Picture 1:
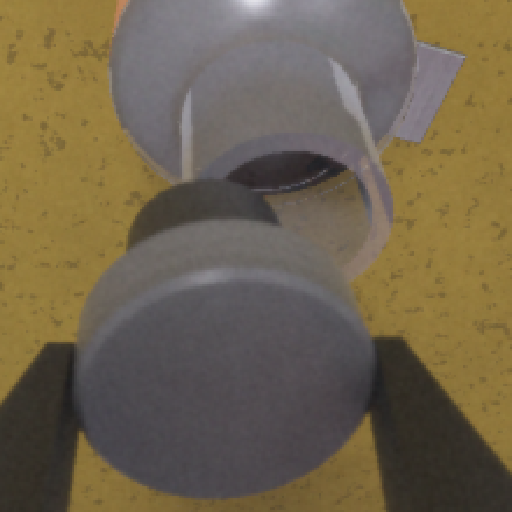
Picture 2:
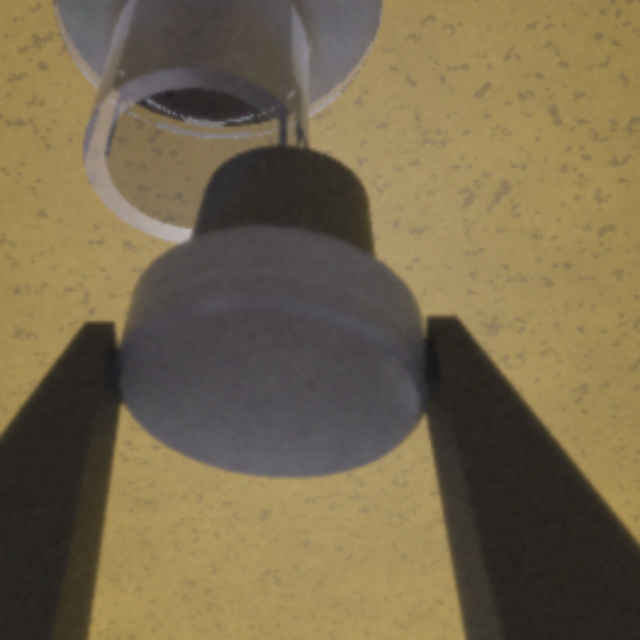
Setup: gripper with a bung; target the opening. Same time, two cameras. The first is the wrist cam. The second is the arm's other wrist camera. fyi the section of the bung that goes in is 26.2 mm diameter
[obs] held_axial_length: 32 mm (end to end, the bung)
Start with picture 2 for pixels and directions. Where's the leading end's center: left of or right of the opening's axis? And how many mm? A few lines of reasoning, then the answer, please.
Leading end at x=286, y=206, opening at x=196, y=162
Gap along the axis ≈ 7.5 mm
Pushed straight in, it lands at x=286, y=172
Its miss has a component of 90.7 px right
Scale that way ≈ 6.71 px/mm
Offset = 90.7 / 6.71 = 13.5 mm
Answer: 13.5 mm right
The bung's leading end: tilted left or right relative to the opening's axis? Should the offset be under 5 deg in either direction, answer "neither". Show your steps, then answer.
Leading end at x=286, y=206
30 mm back along its center line: x=269, y=391
If it were straight, that would be at x=285, y=380
The difference has a component of 15.4 px left
At about 8.57 px/mm, that's 15.4 / 8.57 = 1.8 mm
Its tail end leans asin(1.8 / 30) = 3° that way, so its leading end points right
Answer: neither
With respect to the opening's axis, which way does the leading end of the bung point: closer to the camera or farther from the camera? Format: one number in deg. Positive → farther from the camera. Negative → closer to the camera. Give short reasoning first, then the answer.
Leading end at x=286, y=206
30 mm back along its center line: x=269, y=391
If it were straight, that would be at x=285, y=380
The difference has a component of 12.6 px farther from the camera
At about 5.43 px/mm, that's 12.6 / 5.43 = 2.3 mm
Its tail end leans asin(2.3 / 30) = 4° that way, so its leading end points closer to the camera
Answer: -4
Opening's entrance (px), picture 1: x=288, y=222
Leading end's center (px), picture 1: x=205, y=246
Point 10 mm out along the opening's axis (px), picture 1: x=295, y=262
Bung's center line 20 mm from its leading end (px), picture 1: x=218, y=333
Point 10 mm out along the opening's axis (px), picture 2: x=190, y=208
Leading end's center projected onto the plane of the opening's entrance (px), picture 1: x=203, y=215
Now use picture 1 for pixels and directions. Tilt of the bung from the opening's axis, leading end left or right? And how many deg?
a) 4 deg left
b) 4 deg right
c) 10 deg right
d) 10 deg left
a
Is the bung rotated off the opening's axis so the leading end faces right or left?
Left
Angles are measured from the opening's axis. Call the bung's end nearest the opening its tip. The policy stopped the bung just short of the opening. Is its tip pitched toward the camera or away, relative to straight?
Its tip is pitched away from the camera.
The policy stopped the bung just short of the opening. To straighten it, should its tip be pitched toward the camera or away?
Its tip should be pitched toward the camera.
